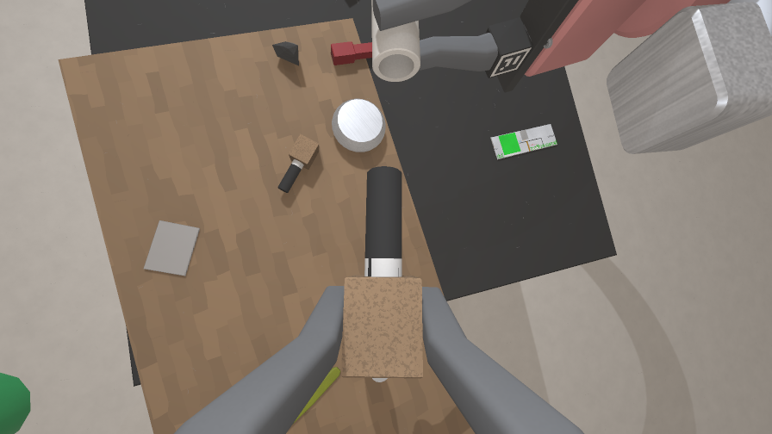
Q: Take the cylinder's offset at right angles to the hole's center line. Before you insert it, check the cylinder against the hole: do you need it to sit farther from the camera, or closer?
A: Closer

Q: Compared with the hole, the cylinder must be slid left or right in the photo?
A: Right

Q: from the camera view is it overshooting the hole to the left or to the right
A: to the left

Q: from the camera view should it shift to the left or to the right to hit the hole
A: to the right

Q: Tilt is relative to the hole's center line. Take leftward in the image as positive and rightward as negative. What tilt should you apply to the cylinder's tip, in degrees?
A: 2°
